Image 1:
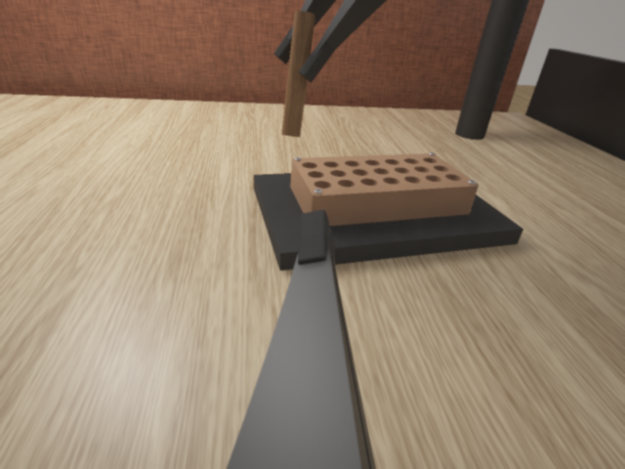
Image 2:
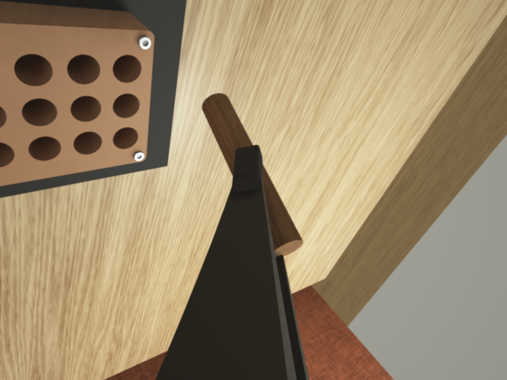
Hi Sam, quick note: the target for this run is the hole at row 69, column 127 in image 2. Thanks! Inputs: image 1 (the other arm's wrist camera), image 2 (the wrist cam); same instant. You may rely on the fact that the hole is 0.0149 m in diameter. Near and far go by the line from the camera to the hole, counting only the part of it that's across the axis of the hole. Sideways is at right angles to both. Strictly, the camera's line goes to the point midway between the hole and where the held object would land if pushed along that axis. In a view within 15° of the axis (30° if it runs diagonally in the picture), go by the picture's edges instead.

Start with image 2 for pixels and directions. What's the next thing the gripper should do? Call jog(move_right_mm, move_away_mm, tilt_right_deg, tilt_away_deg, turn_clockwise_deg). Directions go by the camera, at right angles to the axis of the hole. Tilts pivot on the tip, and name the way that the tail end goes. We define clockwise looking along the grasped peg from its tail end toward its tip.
jog(-19.1, -21.2, 16, -3, 0)
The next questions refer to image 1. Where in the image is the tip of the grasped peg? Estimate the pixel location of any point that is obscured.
[290, 135]
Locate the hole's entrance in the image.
[322, 184]
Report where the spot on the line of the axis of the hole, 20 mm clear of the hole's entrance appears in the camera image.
[324, 161]
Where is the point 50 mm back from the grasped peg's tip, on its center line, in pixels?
[299, 64]
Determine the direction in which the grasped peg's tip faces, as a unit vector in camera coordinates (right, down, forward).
[-0.14, 0.95, 0.29]
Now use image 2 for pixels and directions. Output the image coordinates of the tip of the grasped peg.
[215, 104]
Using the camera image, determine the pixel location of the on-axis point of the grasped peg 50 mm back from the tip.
[254, 183]
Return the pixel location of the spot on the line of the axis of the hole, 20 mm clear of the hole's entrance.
[143, 86]
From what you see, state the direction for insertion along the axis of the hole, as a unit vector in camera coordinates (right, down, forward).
[-0.58, -0.61, 0.54]
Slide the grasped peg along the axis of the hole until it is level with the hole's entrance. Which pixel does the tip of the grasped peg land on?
[177, 69]
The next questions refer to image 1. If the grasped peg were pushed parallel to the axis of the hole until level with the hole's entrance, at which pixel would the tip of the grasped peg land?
[289, 186]
